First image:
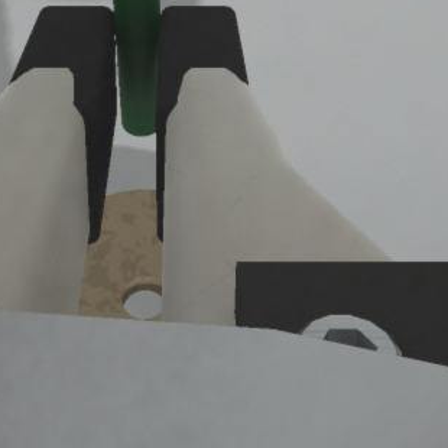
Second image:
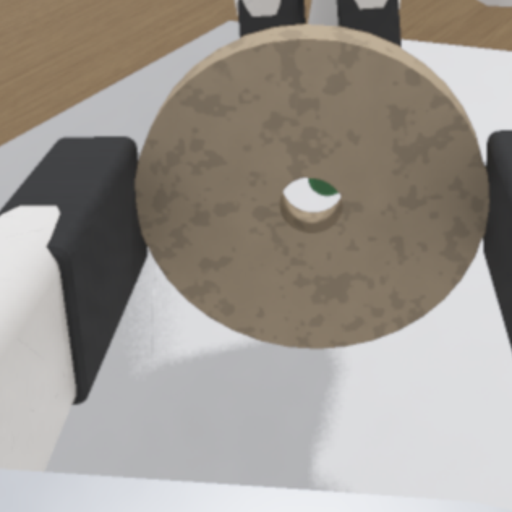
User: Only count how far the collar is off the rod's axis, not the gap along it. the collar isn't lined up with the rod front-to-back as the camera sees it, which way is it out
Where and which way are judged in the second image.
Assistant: forward, toward the camera
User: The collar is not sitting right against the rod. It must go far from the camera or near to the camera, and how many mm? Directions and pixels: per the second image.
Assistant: Far from the camera, by 12.5 mm.
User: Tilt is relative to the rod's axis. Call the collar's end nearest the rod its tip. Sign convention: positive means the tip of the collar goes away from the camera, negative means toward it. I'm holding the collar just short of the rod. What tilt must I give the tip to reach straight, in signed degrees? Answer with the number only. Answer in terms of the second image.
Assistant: 3
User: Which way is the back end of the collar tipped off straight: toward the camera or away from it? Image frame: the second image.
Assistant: The back end is tipped away from the camera.
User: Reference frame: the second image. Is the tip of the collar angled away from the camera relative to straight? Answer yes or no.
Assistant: no
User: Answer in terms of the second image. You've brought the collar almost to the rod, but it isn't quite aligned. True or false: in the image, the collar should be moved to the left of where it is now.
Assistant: False
